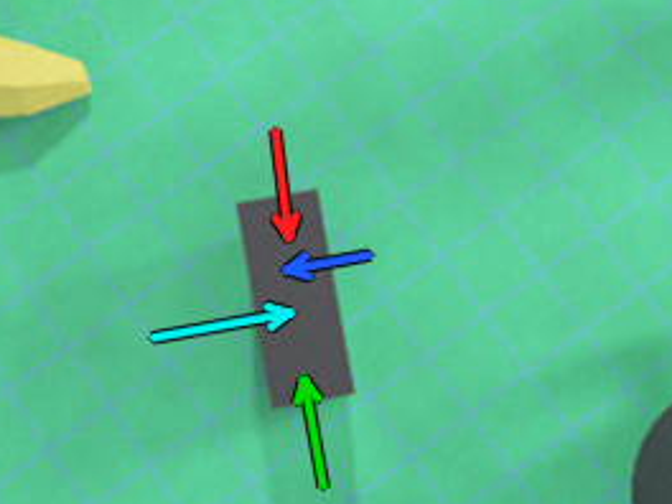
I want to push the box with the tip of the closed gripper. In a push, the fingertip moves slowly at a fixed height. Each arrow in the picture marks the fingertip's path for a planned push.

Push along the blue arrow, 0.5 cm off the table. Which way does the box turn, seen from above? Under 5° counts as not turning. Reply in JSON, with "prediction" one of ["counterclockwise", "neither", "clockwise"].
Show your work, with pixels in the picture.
The push goes from (368, 255) to (287, 269).
In the picture, it goes mostly left.
The center of mass is at (296, 306). Projected to the push's height, it's at (298, 313).
The push's line passes above the center of mass.
Pushing left, above the center of mass, turns it counterclockwise.
Answer: {"prediction": "counterclockwise"}
